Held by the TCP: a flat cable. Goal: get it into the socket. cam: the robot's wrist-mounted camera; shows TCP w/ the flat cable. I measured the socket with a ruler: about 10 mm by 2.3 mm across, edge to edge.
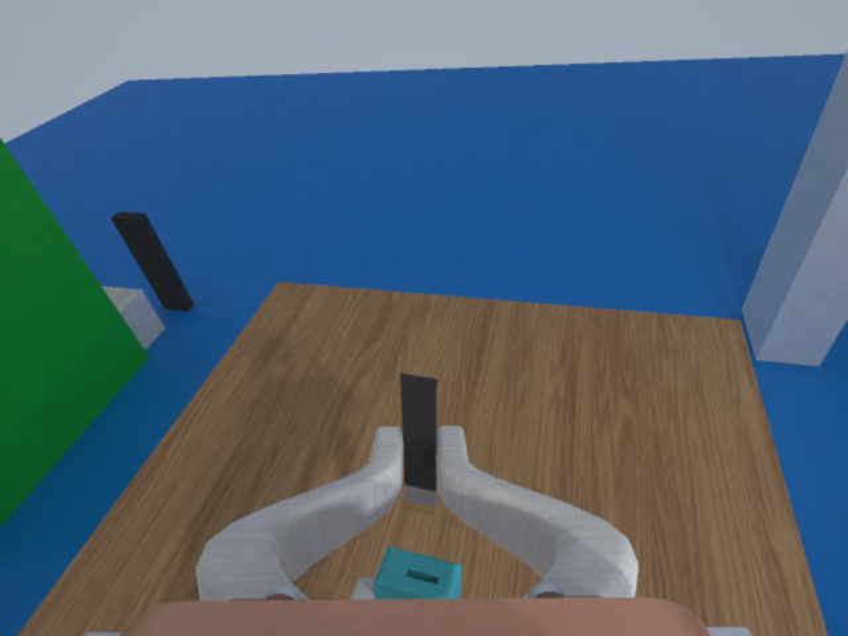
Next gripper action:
It's lined up and straight, so guide it straight in.
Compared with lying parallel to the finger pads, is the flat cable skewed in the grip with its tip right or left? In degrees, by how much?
0.0 degrees
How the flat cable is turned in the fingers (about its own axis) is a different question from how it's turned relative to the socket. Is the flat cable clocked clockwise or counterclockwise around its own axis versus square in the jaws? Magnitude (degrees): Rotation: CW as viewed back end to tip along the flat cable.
16.5 degrees clockwise
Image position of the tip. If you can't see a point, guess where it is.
[420, 512]
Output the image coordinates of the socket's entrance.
[421, 576]
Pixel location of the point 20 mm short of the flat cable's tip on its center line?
[419, 460]
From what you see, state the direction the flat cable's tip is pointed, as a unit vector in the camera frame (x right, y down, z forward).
[0.01, 0.87, 0.50]
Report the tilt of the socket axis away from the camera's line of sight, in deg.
33.2
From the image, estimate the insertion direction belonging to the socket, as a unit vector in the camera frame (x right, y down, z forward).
[0.01, 0.87, 0.50]
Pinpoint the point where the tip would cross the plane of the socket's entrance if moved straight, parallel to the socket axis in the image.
[422, 575]
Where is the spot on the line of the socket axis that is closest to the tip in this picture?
[420, 512]
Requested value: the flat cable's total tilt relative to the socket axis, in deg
0.1
